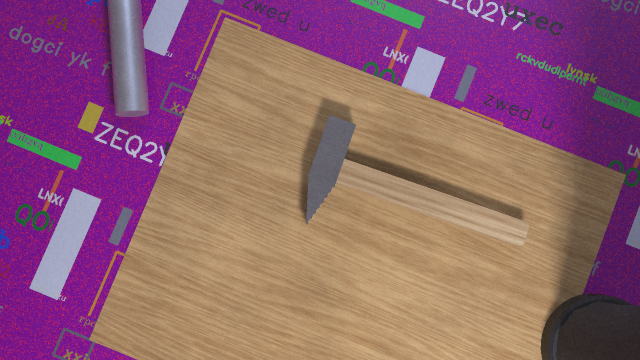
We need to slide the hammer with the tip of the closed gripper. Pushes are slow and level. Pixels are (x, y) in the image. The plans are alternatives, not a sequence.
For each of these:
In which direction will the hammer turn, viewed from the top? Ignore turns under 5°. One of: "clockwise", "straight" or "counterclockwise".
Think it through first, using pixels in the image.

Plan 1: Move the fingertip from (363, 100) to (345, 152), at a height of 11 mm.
Center of mass: (338, 167)
Looking along the push, its line passes 1 mm left of the center of mass.
That leaves almost no lever to turn it.
Answer: straight

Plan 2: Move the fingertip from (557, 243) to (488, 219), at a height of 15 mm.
Center of mass: (338, 167)
Looking along the push, its line passes 1 mm left of the center of mass.
That leaves almost no lever to turn it.
Answer: straight
